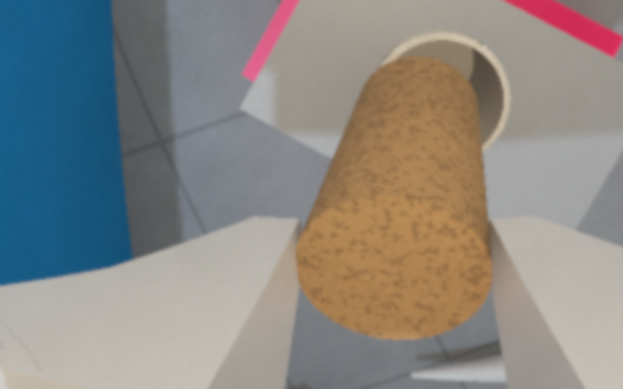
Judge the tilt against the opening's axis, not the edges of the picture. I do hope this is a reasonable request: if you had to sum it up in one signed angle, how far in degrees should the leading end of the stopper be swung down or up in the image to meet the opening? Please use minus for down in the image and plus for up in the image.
-14°
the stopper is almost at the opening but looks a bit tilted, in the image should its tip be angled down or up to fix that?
its tip should be angled down.
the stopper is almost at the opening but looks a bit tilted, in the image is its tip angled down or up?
its tip is angled up.
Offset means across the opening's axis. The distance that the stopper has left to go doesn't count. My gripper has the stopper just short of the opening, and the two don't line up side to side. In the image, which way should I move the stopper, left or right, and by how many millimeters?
Right, 4.5 mm
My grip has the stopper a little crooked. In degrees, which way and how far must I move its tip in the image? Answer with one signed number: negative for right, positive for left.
7°
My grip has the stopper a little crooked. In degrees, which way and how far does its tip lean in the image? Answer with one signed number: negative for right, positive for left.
-7°
